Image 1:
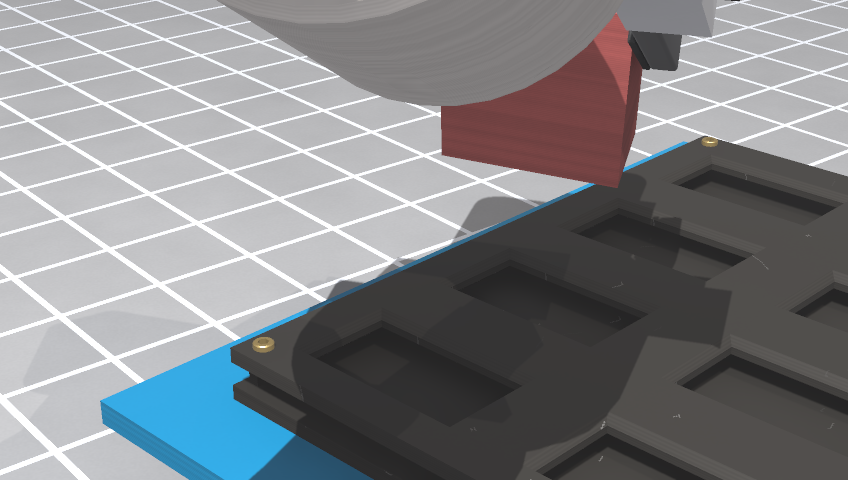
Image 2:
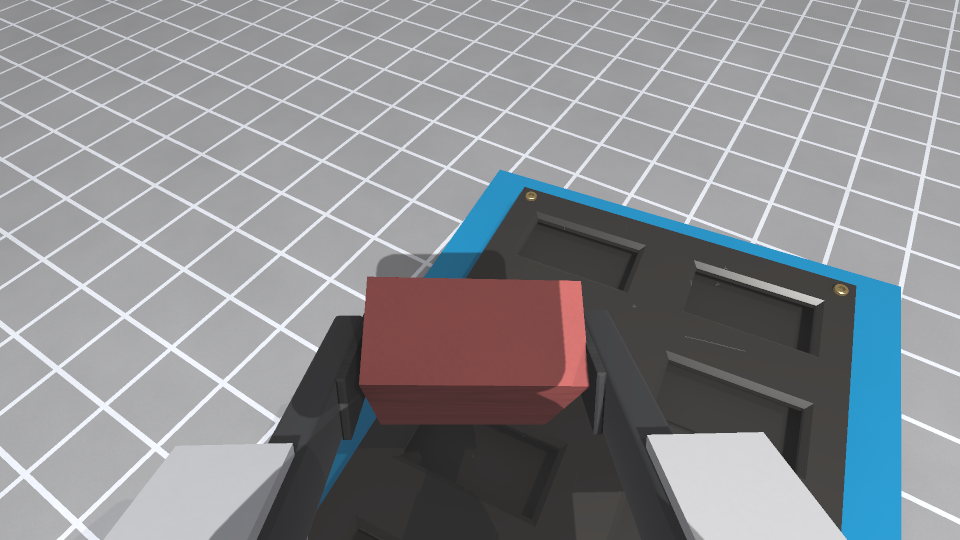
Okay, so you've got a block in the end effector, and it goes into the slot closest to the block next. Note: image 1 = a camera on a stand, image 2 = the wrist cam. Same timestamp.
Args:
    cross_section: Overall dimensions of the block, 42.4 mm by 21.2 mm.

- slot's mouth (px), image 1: (547, 294)
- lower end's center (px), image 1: (539, 144)
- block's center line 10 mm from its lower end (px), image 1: (540, 110)
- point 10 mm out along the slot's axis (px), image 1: (548, 257)
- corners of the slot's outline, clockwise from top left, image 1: (448, 281), (510, 252), (649, 307), (588, 341)
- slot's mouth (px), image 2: (479, 449)
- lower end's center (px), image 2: (463, 383)
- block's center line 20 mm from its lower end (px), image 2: (467, 365)
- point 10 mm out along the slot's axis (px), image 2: (479, 436)
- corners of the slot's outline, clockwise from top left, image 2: (434, 391), (560, 446), (531, 517), (398, 453)
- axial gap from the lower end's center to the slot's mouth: 0.0389 m
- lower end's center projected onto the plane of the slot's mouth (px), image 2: (468, 445)
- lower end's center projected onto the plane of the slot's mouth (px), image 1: (534, 289)
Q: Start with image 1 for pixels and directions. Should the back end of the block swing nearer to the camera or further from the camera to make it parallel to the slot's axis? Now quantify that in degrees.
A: 18° further
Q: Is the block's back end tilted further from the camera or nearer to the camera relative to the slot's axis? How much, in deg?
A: 18° nearer
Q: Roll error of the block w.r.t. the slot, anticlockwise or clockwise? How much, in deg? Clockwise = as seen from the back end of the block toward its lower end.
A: 27° anticlockwise
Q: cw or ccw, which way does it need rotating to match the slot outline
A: cw
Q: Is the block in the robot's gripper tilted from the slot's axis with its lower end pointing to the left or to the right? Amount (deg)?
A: 1° left
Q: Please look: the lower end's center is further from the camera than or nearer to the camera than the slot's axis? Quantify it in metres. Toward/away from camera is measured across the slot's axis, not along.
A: 0.0023 m further
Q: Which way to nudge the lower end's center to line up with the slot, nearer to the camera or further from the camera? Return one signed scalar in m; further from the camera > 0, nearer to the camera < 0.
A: -0.0023
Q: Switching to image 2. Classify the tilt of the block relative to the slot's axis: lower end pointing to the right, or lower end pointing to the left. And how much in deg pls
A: 4° left
